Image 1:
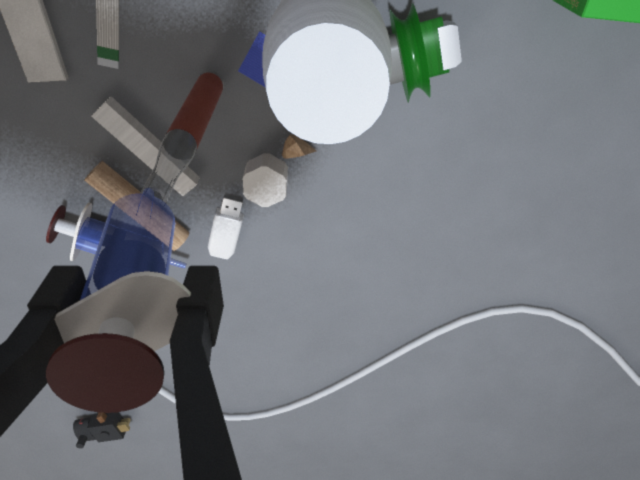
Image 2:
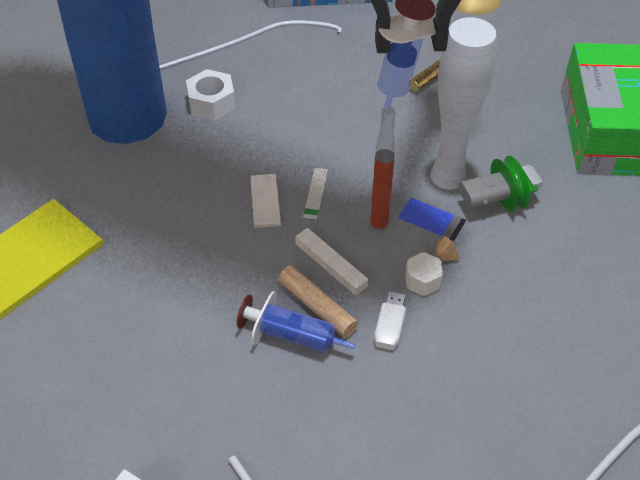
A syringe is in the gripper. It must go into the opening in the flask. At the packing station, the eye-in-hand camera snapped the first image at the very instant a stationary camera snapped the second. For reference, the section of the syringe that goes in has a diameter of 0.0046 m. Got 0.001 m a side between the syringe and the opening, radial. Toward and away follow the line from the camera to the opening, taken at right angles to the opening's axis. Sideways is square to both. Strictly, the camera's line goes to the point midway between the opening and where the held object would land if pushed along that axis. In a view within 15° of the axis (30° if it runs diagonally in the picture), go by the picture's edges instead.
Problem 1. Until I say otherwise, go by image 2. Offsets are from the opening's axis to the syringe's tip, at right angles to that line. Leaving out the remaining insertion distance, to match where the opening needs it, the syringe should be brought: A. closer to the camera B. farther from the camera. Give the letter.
A

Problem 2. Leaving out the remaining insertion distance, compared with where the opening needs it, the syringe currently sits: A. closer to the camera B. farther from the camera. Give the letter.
B

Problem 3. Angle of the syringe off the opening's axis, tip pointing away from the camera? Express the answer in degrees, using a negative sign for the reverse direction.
-2

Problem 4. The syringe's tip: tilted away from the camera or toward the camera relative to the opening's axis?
toward

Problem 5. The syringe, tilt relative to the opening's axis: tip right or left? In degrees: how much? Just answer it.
left, 9°

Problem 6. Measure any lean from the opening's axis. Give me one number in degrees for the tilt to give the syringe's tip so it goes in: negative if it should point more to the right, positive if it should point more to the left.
-9°
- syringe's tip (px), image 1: x=148, y=192
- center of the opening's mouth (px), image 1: x=153, y=198
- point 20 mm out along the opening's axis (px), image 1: x=137, y=230
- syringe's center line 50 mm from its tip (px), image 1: x=127, y=284
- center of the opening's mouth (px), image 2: x=388, y=110
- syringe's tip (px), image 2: x=386, y=107
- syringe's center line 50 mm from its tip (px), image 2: x=403, y=48
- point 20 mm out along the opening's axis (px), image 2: x=390, y=87
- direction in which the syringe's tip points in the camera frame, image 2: [-0.15, 0.63, 0.76]
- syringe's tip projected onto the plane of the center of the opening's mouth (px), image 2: x=386, y=107
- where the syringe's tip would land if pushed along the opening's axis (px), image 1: x=149, y=191

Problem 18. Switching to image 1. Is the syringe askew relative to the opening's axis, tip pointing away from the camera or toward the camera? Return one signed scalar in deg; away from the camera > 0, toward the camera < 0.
5

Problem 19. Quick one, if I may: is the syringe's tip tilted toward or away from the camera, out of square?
Away

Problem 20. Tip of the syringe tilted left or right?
Left

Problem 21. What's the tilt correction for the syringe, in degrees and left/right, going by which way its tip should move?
7° right

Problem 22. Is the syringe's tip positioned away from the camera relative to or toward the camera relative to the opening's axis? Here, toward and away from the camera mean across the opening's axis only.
toward

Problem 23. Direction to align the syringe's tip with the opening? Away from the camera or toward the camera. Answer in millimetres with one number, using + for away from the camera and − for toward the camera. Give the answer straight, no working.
2
